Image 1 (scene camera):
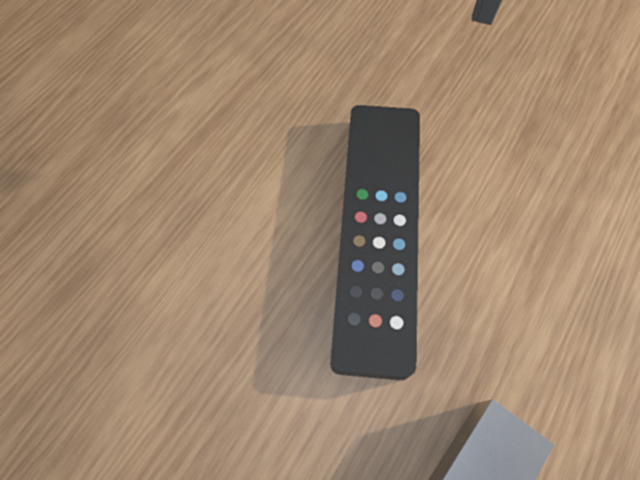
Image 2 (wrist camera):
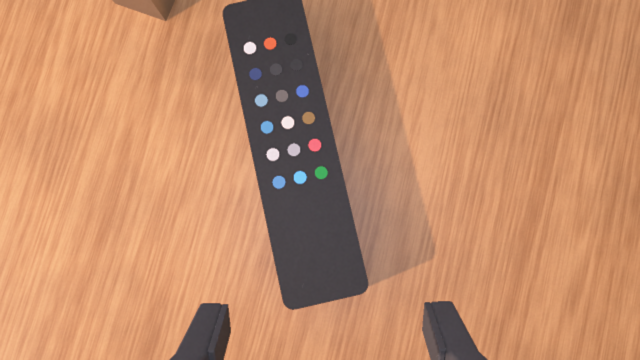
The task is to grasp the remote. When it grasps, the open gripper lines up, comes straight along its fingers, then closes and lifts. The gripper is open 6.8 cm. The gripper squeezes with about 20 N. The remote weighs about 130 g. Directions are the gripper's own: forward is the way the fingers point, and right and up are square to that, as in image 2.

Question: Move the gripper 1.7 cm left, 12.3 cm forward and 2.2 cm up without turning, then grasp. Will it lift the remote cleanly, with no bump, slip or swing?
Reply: Yes.
